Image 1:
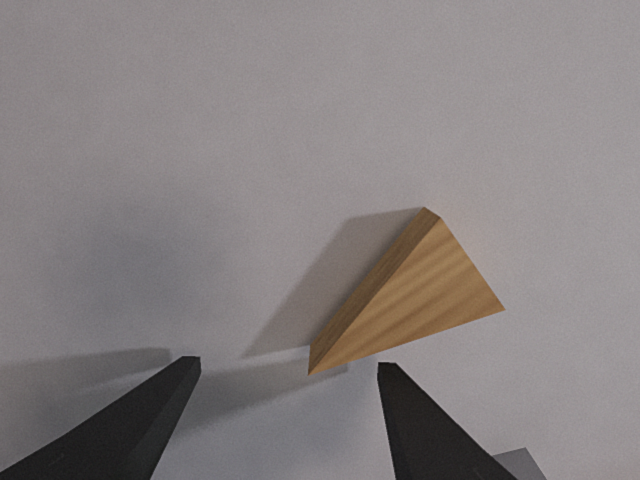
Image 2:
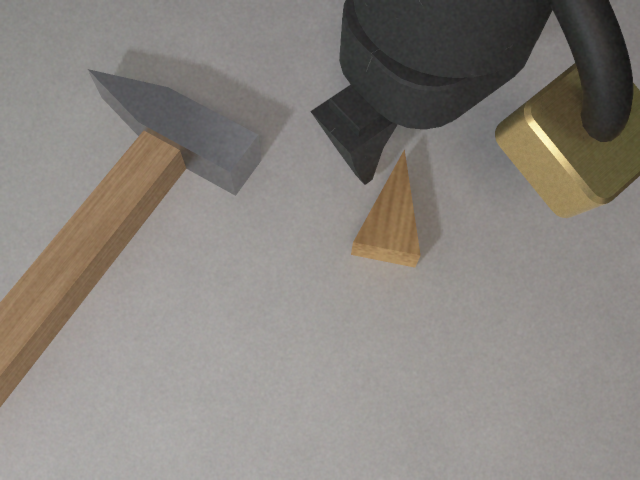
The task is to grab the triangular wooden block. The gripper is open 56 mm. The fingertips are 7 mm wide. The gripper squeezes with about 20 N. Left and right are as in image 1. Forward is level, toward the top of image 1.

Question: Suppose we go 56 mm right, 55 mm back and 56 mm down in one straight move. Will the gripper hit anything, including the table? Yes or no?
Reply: Yes
